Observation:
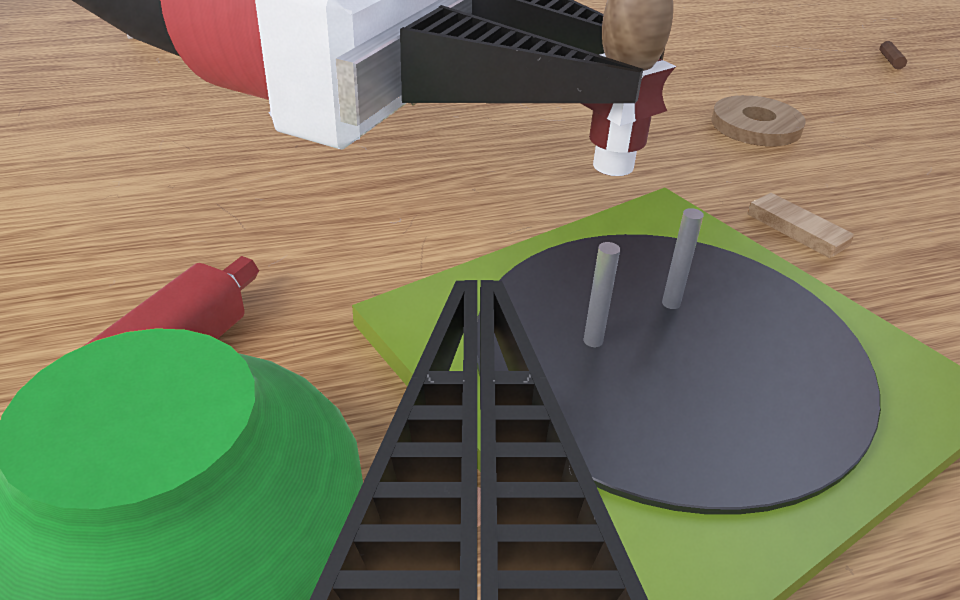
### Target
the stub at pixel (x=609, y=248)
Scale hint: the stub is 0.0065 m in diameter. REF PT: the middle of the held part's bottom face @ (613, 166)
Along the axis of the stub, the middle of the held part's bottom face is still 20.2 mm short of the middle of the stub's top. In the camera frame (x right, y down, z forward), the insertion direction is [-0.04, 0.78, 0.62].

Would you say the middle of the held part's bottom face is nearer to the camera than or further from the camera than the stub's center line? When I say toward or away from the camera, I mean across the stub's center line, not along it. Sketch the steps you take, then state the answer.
Bottom at (613, 166), stub at (609, 248)
Gap along the axis ≈ 20.2 mm
Pushed straight on, it lands at (603, 223)
Its miss has a component of 23.7 px further from the camera
Scale that way ≈ 1.77 px/mm
Offset = 23.7 / 1.77 = 13.4 mm
So: further
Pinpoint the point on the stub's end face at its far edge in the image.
(610, 242)
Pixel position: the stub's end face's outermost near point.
(608, 254)
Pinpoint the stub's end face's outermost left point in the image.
(598, 246)
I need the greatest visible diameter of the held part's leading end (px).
40
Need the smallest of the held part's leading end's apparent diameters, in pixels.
19
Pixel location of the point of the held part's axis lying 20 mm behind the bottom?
(623, 104)
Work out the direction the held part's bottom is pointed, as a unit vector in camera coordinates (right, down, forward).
[-0.04, 0.78, 0.62]
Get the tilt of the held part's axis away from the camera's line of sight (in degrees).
62
